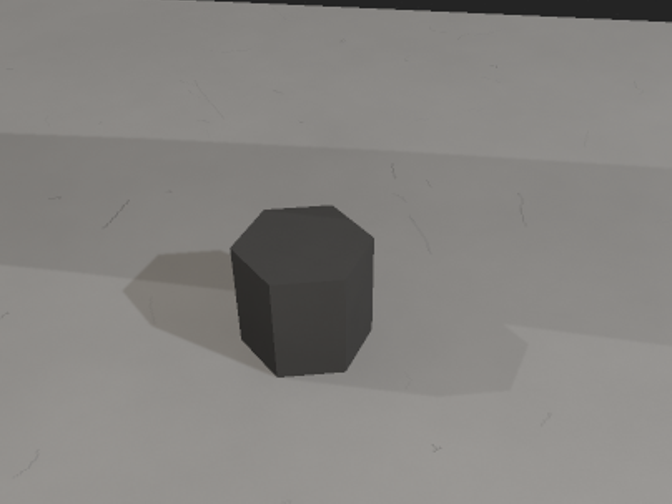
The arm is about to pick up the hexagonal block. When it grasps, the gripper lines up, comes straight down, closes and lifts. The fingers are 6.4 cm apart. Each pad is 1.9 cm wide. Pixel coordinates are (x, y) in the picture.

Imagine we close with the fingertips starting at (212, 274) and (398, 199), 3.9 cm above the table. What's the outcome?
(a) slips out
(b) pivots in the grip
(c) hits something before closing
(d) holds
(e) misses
e
